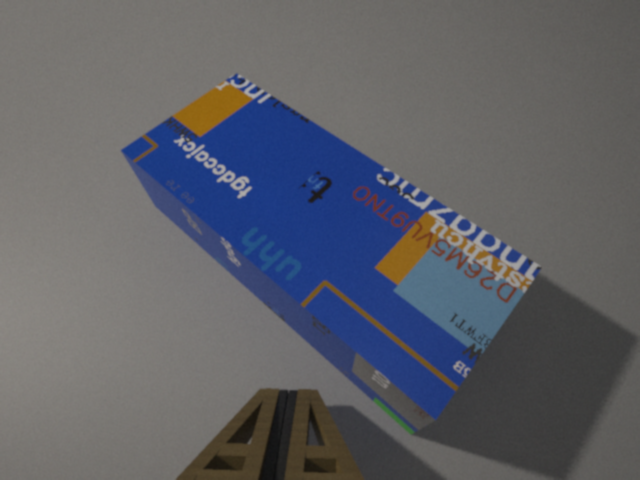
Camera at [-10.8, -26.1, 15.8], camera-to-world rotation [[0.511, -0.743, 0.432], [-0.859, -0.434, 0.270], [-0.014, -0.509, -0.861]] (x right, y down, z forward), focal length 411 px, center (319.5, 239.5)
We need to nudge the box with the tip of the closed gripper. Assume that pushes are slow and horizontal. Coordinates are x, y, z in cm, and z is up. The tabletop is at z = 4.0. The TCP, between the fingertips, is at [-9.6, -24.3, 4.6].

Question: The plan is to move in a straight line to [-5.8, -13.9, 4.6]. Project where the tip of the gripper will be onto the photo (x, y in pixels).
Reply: [109, 149]

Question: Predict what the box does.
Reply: It slides along with almost no turn.

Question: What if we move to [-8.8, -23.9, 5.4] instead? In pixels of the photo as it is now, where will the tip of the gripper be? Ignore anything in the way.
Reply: [290, 353]

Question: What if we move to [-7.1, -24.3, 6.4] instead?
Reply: [338, 290]

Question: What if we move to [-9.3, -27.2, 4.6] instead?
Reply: [396, 446]
